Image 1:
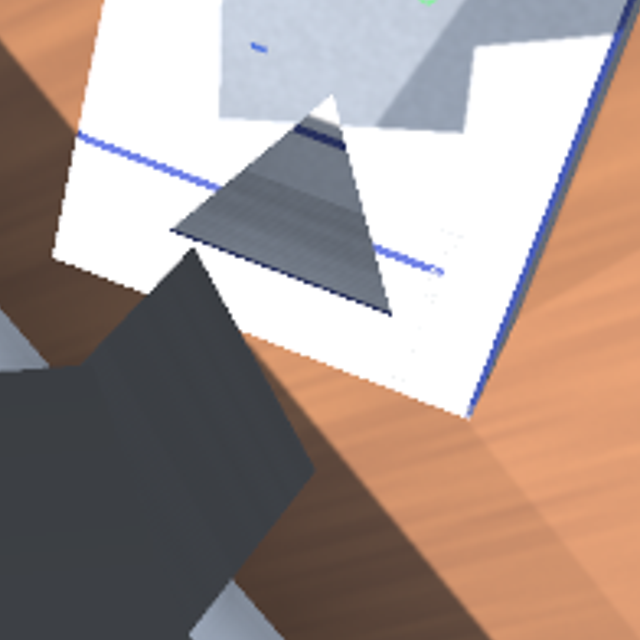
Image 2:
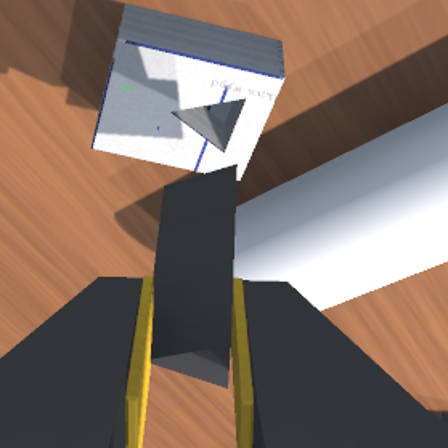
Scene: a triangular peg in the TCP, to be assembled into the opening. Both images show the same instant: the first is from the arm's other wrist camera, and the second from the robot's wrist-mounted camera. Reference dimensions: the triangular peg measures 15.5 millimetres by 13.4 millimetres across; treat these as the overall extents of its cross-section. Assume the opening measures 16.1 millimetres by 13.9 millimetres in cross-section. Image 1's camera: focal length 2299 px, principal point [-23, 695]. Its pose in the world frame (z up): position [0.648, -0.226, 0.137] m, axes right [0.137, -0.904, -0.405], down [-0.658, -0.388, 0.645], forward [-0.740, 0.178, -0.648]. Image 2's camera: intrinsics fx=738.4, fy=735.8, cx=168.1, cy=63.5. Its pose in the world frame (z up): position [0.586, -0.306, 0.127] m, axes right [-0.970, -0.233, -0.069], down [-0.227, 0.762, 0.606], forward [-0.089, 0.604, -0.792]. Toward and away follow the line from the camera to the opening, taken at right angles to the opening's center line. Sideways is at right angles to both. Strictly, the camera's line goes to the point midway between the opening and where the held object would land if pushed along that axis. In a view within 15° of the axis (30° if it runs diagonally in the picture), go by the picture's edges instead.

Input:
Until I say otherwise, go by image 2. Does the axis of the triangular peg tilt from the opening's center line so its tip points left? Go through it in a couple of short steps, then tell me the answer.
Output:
Tip at [211, 188]
30 mm back along its center line: [201, 342]
If it were straight, that would be at [207, 331]
The difference has a component of 5.2 px left
At about 6.41 px/mm, that's 5.2 / 6.41 = 0.8 mm
Its tail end leans asin(0.8 / 30) = 2° that way, so its tip points right
So: no
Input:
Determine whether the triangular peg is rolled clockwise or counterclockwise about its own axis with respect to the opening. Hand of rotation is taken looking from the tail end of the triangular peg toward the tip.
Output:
counterclockwise
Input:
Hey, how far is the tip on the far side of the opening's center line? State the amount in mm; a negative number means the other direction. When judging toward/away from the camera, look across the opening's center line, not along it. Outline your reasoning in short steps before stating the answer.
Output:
Image 2: tip at [211, 188], opening at [213, 121]
Image 1: tip at [196, 377], opening at [296, 216]
Let g be the gap along the axis, d the offset away from image 2's camera, and s the offset to the right in image 2
s ≈ 0.1 mm
In image 2 it looks 12.4 mm out along the axis: 0.67 g + 0.75 d = 12.4
In image 1 it looks 0.0 mm across the axis (right is positive): -0.89 d + 0.46 s = 0.0
Solving: g = 18.4 mm, d = 0.1 mm
So: 0.1
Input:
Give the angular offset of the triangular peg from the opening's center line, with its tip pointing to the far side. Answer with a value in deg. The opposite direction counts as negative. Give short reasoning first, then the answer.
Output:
If it were straight, the triangular peg would be seen about 47° from end-on
It's seen about 53° from end-on
Its tail end leans 53 - 47 = 6° to the far side, so its tip points to the near side
So: -6
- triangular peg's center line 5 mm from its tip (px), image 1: [158, 421]
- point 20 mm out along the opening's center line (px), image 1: [189, 389]
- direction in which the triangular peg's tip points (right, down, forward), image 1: [0.51, -0.60, 0.62]
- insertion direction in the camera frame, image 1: [0.40, -0.64, 0.65]
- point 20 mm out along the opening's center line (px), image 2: [211, 193]
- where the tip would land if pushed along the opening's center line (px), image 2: [213, 122]
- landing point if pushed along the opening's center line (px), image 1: [295, 217]
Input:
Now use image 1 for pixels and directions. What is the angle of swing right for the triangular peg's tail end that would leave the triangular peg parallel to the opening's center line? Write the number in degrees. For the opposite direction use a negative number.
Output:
7
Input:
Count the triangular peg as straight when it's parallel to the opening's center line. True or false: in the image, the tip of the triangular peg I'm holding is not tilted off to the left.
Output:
True
